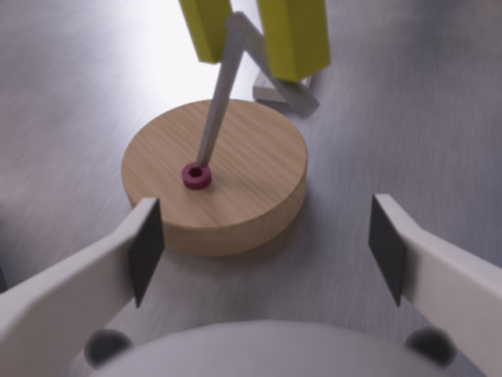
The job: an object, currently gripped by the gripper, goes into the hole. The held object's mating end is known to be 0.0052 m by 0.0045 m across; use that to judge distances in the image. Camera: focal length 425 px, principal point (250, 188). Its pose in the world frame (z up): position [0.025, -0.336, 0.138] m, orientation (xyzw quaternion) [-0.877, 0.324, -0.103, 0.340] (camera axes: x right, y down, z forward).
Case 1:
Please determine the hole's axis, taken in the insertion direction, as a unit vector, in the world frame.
[0.00, 0.00, -1.00]
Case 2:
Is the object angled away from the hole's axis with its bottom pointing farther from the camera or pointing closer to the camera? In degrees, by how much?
22° farther
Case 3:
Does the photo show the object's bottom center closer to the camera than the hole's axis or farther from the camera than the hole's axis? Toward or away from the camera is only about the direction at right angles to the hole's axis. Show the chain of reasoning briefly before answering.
Bottom at (202, 162), hole at (195, 172)
Gap along the axis ≈ 2.6 mm
Pushed straight in, it lands at (203, 167)
Its miss has a component of 3.0 px farther from the camera
Scale that way ≈ 1.85 px/mm
Offset = 3.0 / 1.85 = 1.6 mm
Answer: farther
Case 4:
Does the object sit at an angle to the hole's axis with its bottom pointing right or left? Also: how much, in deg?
11° left
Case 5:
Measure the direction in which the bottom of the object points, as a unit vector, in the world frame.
[0.01, 0.42, -0.91]
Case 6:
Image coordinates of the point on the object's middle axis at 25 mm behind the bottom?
(211, 130)
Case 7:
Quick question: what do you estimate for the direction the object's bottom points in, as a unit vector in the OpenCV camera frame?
[-0.22, 0.37, 0.90]
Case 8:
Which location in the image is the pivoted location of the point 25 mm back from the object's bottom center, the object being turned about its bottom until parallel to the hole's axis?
(193, 110)
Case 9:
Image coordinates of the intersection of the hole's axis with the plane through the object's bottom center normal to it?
(195, 167)
